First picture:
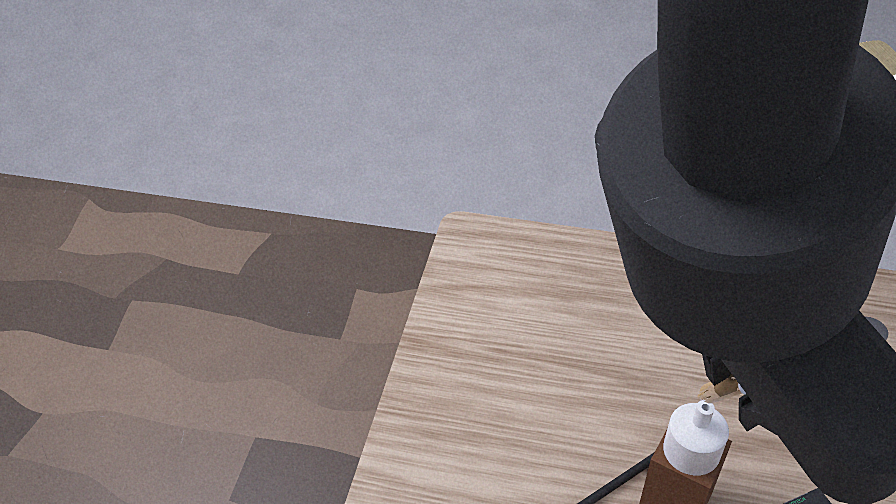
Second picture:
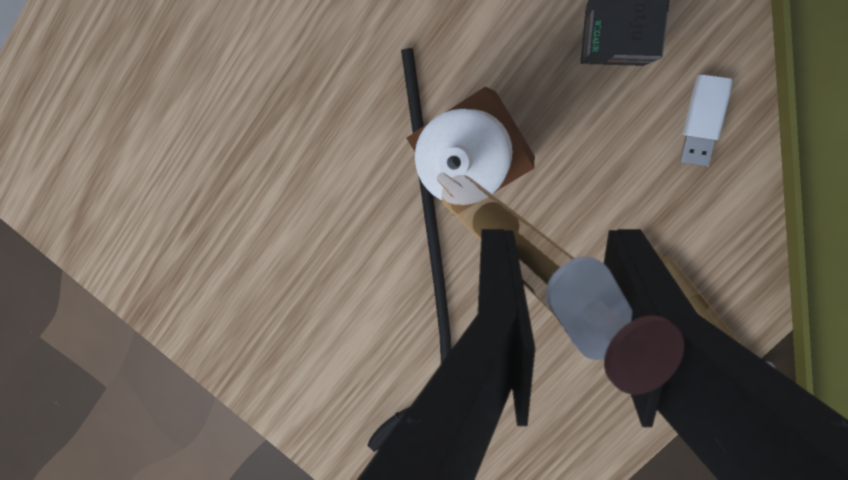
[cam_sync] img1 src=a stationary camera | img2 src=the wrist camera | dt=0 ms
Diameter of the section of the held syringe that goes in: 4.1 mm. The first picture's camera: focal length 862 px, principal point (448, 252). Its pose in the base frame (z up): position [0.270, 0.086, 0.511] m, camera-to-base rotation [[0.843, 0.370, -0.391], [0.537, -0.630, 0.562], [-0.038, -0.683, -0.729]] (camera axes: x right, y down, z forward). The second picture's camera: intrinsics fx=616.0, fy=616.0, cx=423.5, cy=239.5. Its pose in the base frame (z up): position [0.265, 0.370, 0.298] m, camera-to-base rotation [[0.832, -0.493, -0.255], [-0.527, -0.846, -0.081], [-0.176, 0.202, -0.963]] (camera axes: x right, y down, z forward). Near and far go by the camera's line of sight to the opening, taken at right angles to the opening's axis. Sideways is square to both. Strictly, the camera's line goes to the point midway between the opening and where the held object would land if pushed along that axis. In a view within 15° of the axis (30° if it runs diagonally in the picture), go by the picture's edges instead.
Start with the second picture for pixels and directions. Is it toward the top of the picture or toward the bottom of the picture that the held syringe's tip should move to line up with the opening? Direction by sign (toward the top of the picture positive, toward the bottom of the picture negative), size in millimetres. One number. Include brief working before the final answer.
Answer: Tip at (441, 177), opening at (453, 162)
Gap along the axis ≈ 9.6 mm
Pushed straight in, it lands at (446, 174)
Its miss has a component of 12.1 px toward the bottom of the picture
Scale that way ≈ 3.25 px/mm
Offset = 12.1 / 3.25 = 3.7 mm
So: 3.7
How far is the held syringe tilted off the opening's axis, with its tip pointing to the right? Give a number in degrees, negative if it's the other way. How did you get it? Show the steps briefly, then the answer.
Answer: Tip at (441, 177)
50 mm back along its center line: (509, 236)
If it were straight, that would be at (407, 202)
The difference has a component of 98.7 px to the right
At about 4.55 px/mm, that's 98.7 / 4.55 = 21.7 mm
Its back end leans asin(21.7 / 50) = 26° that way, so its tip points to the left
So: -26
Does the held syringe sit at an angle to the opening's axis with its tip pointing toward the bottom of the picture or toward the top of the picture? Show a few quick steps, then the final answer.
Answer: Tip at (441, 177)
50 mm back along its center line: (509, 236)
If it were straight, that would be at (407, 202)
The difference has a component of 36.2 px toward the bottom of the picture
At about 4.5 px/mm, that's 36.2 / 4.5 = 8.0 mm
Its back end leans asin(8.0 / 50) = 9° that way, so its tip points toward the top of the picture
So: Up
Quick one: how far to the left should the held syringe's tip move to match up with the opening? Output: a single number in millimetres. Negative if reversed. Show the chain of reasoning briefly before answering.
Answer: Tip at (441, 177), opening at (453, 162)
Gap along the axis ≈ 9.6 mm
Pushed straight in, it lands at (446, 174)
Its miss has a component of 7.2 px to the left
Scale that way ≈ 3.22 px/mm
Offset = 7.2 / 3.22 = 2.2 mm
So: -2.2
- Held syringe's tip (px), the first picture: (700, 396)
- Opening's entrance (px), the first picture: (705, 407)
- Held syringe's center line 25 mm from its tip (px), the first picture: (714, 391)
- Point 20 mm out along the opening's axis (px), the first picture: (712, 386)
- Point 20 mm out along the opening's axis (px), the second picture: (444, 168)
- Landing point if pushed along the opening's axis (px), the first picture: (697, 406)
